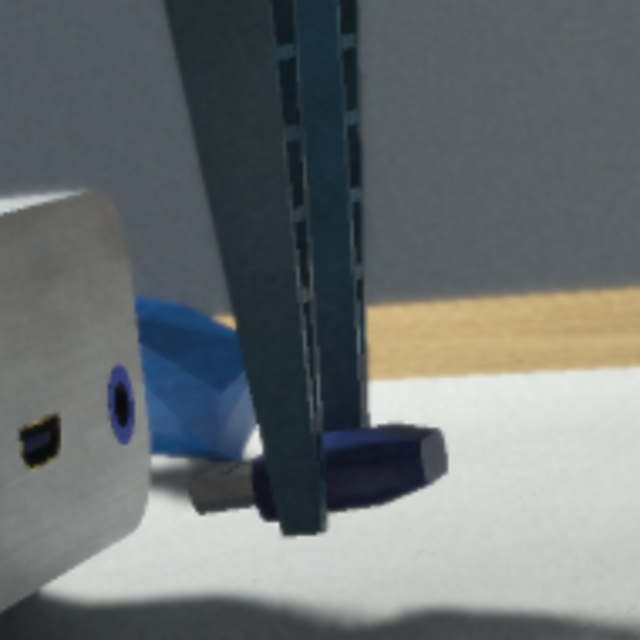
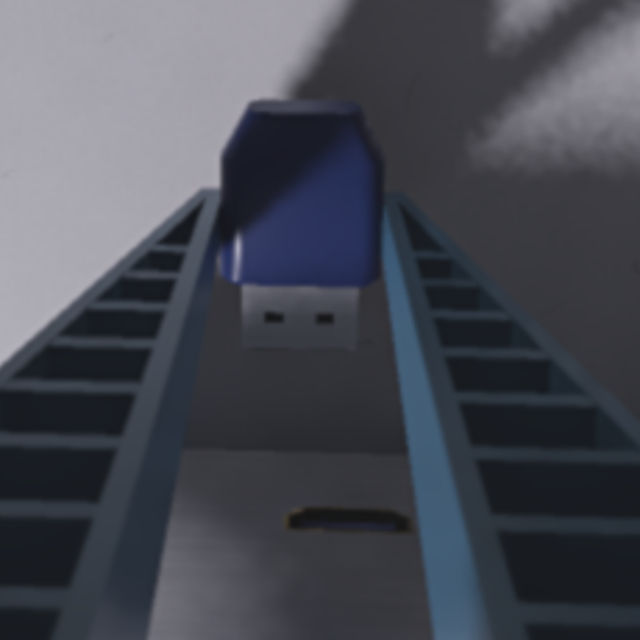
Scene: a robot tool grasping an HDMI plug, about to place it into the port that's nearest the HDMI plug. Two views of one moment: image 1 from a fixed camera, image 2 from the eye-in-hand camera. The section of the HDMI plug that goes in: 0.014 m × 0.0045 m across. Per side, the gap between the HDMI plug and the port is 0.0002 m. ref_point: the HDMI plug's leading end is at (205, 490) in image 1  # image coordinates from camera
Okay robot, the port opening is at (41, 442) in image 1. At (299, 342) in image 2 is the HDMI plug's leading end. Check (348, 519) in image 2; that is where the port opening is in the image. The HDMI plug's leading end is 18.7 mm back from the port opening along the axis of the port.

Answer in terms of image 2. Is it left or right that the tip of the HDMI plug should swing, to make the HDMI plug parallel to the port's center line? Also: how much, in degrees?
Left, 0.1 degrees

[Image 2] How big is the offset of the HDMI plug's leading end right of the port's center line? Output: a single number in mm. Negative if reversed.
-7

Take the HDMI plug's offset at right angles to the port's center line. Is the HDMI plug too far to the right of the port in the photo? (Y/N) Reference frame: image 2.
N

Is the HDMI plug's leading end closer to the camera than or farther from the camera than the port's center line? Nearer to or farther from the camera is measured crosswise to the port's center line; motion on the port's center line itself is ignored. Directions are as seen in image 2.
Farther

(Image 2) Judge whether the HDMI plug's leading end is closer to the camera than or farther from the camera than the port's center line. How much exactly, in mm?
Farther, 9 mm

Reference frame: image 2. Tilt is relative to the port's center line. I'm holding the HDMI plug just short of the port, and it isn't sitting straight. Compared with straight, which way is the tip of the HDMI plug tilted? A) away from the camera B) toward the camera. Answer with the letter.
A

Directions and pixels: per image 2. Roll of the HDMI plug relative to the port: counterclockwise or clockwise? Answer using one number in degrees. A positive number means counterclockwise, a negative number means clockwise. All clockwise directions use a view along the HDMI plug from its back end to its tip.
0.0
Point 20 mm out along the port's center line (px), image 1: (192, 428)
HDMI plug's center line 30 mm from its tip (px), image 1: (433, 456)
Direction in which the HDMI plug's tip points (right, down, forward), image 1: [-0.95, 0.19, 0.23]
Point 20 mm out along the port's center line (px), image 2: (353, 362)
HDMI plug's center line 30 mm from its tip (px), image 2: (303, 107)
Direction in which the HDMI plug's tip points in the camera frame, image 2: [-0.01, 0.97, 0.25]
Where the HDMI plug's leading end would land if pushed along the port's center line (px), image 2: (295, 482)
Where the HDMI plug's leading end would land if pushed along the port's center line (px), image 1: (65, 502)
